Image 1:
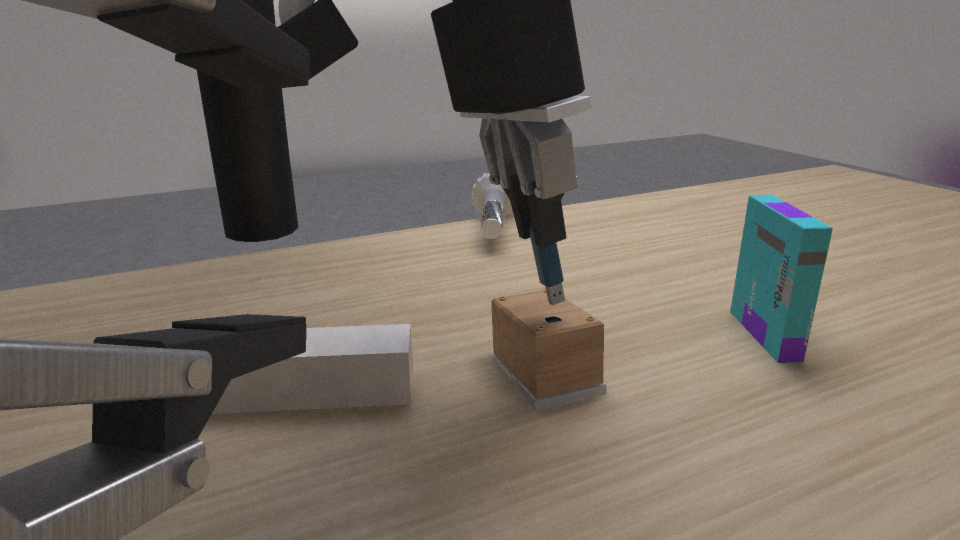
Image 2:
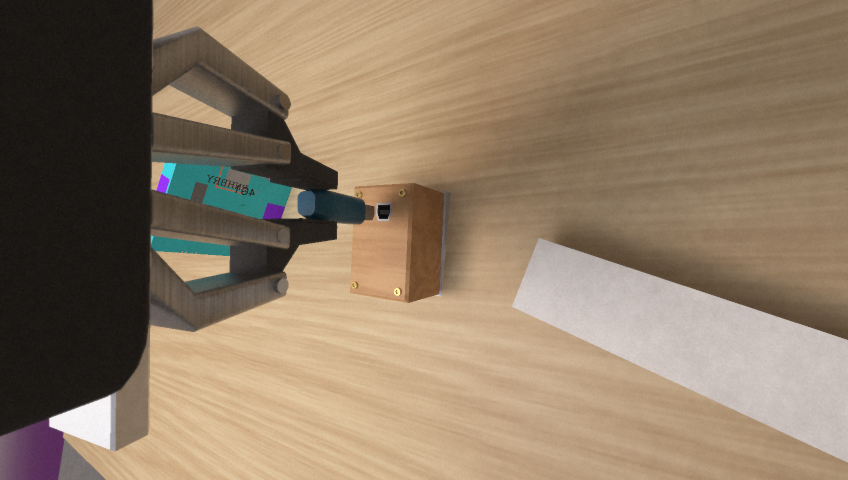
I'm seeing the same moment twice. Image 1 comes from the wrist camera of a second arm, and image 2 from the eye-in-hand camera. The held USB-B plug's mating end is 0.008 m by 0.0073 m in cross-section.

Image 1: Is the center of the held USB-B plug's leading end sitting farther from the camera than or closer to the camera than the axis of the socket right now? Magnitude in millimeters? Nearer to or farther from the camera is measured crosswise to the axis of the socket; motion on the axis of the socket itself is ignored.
3 mm farther
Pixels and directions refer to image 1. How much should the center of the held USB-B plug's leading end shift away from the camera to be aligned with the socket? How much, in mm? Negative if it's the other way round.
-3
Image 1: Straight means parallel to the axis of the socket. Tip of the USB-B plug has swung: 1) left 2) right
2
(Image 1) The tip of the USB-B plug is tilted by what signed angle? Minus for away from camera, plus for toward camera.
-4°
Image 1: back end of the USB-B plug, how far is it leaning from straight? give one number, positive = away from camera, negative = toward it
-4°
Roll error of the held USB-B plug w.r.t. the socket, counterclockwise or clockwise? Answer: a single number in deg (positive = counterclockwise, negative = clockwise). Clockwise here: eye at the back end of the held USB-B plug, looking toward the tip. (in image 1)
2
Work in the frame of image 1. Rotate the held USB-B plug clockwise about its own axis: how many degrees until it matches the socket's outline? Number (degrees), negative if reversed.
2
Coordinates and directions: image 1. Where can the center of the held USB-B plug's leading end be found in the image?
[555, 301]
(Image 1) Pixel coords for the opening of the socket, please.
[552, 319]
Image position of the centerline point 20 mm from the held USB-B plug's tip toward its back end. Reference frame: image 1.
[549, 268]
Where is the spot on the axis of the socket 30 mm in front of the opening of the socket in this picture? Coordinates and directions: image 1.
[552, 267]
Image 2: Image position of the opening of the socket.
[383, 211]
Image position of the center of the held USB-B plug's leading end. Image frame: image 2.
[368, 213]
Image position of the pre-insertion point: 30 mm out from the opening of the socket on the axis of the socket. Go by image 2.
[344, 205]
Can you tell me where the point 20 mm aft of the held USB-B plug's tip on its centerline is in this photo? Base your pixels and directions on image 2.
[346, 210]
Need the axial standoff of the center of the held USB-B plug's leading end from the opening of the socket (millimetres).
9
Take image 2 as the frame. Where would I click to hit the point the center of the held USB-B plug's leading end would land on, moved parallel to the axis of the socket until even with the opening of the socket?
[379, 215]
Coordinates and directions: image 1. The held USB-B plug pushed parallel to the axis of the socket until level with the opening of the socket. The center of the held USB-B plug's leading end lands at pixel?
[556, 317]
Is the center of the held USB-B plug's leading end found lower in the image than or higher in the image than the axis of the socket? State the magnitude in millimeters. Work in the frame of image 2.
2 mm lower
